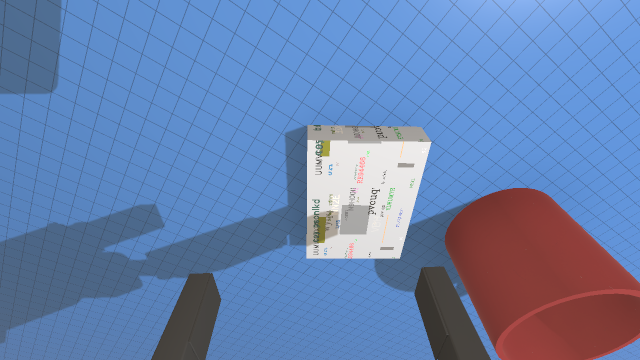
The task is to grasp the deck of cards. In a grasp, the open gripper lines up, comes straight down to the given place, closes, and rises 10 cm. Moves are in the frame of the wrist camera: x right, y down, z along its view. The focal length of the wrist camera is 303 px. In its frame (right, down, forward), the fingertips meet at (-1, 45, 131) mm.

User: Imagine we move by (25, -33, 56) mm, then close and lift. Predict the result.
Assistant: It's held firmly, and lifts cleanly.

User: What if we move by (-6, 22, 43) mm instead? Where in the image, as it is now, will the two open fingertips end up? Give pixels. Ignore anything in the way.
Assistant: (231, 299) and (383, 294)

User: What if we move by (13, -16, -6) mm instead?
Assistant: (244, 252) and (453, 246)

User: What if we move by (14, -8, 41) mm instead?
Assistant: (267, 246) and (419, 242)

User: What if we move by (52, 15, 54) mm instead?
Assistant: (332, 279) and (474, 275)

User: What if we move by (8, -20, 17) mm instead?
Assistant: (245, 233) and (422, 228)

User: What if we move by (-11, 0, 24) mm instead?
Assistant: (211, 270) and (381, 265)

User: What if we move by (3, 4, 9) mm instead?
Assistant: (230, 289) and (418, 283)
